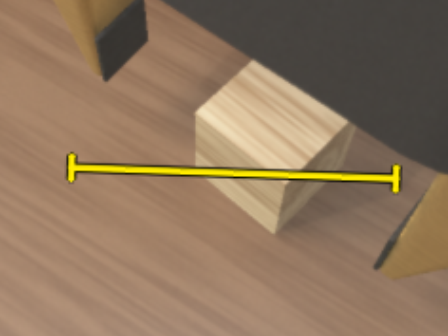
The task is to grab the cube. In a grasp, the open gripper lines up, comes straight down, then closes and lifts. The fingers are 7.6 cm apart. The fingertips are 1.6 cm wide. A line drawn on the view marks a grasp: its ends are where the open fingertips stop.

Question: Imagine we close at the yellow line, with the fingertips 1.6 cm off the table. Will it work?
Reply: No.
